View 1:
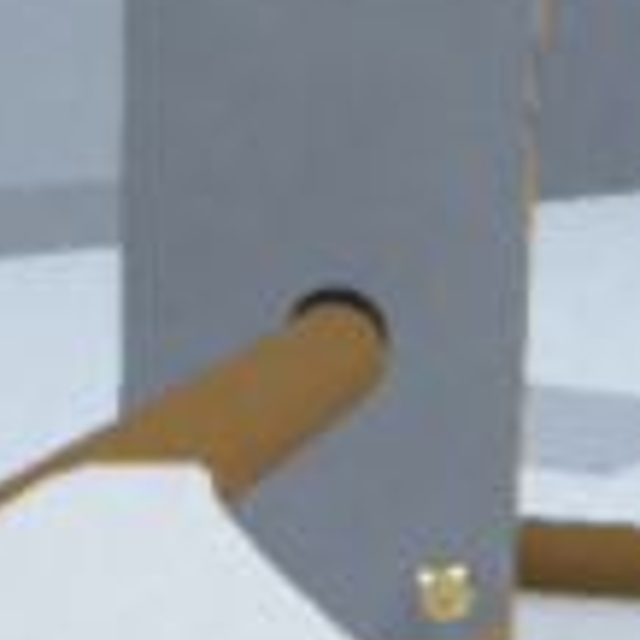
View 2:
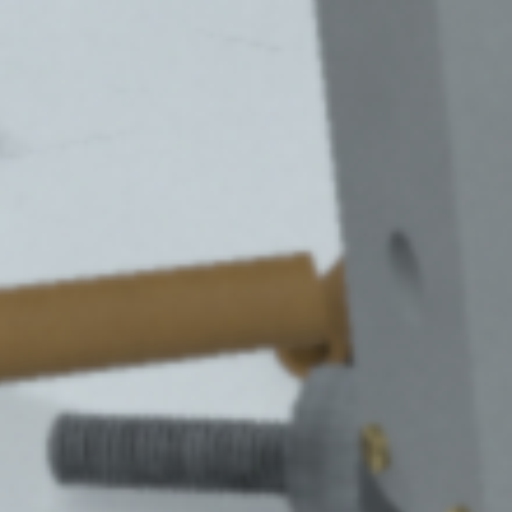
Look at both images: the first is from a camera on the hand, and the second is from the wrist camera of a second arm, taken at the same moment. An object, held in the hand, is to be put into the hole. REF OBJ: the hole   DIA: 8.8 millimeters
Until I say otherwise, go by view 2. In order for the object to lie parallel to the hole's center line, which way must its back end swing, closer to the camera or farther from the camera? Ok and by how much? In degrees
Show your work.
If it were straight, the object would be seen about 74° from end-on
It's seen about 80° from end-on
Its back end leans 80 - 74 = 6° farther from the camera, so its tip points closer to the camera
Answer: 6° closer
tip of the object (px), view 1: (334, 356)
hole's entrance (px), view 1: (335, 337)
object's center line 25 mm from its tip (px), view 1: (266, 401)
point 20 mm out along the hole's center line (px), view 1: (315, 380)
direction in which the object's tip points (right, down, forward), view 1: [0.17, -0.19, 0.97]
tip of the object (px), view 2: (314, 297)
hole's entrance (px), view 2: (406, 277)
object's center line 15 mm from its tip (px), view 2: (147, 317)
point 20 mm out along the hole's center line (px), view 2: (194, 318)
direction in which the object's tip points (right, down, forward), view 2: [0.93, -0.16, 0.33]
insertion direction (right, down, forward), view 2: [0.88, -0.24, 0.41]
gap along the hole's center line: 9.0 mm
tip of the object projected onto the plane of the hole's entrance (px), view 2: (408, 278)
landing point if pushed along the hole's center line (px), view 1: (343, 338)
